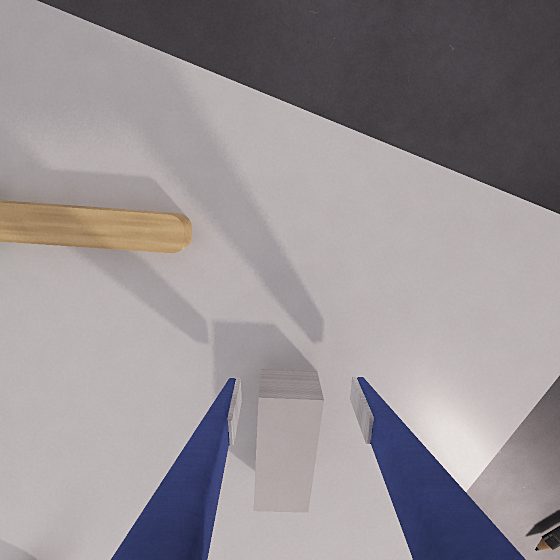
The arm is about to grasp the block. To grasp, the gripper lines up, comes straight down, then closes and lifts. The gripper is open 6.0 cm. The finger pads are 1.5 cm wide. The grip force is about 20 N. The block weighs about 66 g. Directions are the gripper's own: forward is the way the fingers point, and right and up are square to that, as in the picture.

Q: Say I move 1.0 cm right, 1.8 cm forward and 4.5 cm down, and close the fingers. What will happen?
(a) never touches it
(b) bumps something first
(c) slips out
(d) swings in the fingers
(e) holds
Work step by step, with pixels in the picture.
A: Open fingertips: (262, 425) and (352, 424)
Their height above the table: 0.0 cm
Way in: a finger hits the block at (259, 451).
Answer: b
